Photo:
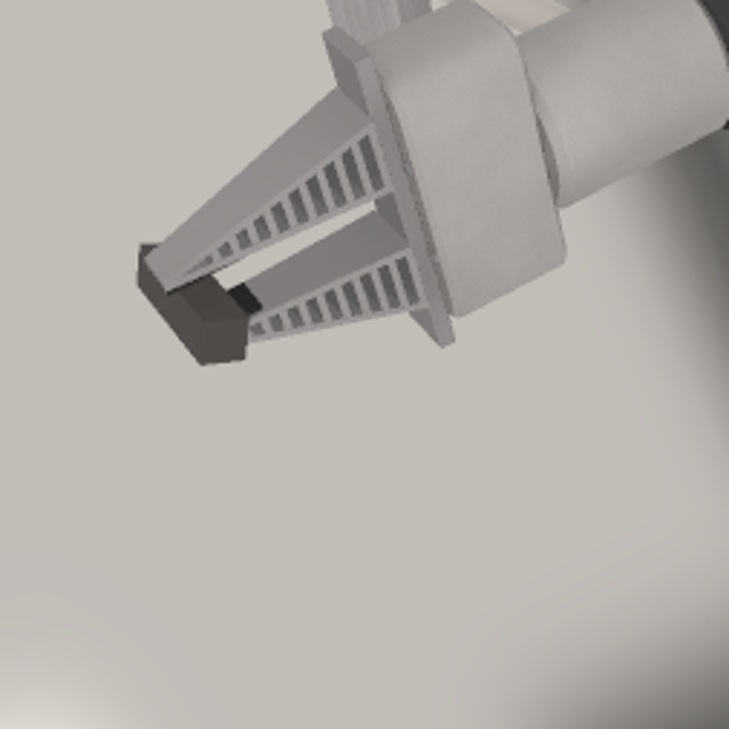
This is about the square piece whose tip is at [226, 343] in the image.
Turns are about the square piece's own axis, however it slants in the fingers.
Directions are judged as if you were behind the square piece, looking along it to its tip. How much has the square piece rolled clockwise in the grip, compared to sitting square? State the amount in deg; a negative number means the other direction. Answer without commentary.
-25
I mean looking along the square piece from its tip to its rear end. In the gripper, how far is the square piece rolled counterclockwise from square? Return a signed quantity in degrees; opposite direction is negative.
-25
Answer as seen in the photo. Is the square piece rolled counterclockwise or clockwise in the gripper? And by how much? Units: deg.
25 deg clockwise
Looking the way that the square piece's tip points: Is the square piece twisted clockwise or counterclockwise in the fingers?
Counterclockwise
